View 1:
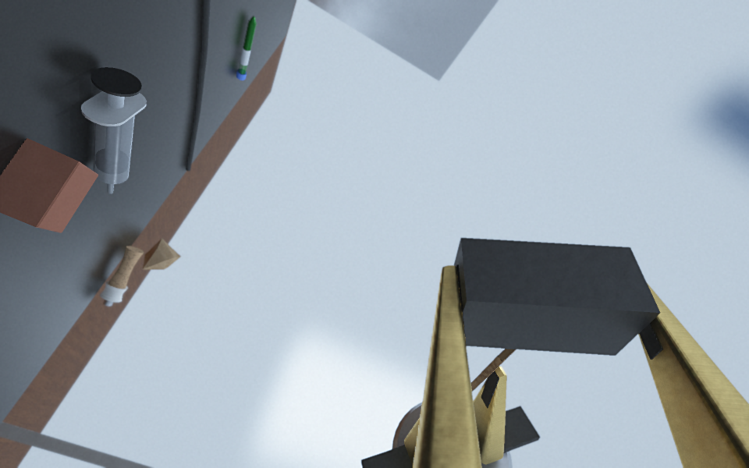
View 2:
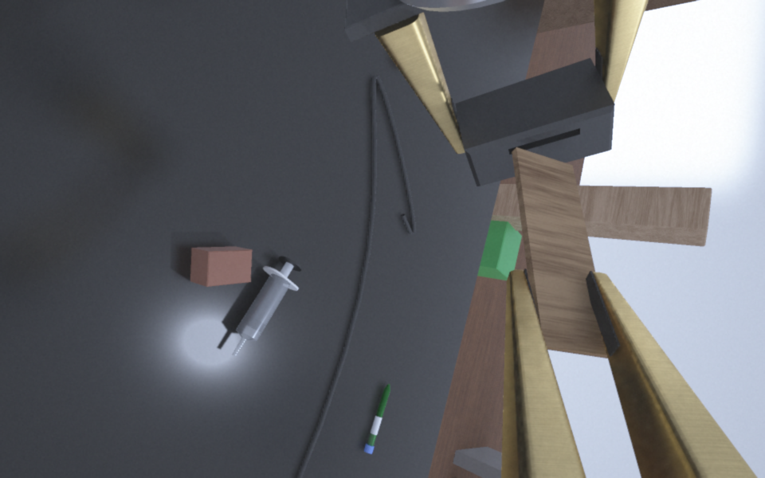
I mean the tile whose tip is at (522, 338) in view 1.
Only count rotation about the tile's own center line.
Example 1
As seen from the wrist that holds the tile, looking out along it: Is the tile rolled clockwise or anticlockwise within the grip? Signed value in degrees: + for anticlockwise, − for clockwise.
-21.8
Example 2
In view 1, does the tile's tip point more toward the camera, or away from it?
toward
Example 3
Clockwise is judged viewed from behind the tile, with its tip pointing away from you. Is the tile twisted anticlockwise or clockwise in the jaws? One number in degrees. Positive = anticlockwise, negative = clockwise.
-21.8
